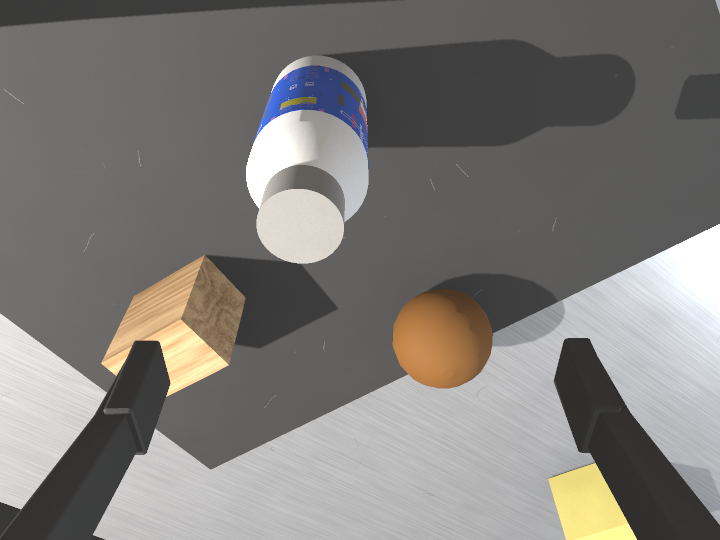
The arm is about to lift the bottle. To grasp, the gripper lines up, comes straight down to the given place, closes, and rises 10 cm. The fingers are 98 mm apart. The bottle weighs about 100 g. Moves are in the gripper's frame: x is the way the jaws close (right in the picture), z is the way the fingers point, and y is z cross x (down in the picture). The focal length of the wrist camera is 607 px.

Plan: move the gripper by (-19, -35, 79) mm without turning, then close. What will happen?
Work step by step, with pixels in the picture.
Open fingertips: (149, 111) and (453, 109)
Their height above the table: 88 mm
Way in: clear.
Between the pads: nothing. They close 7 mm to the side of it.
Answer: The fingers miss it, and close on air.
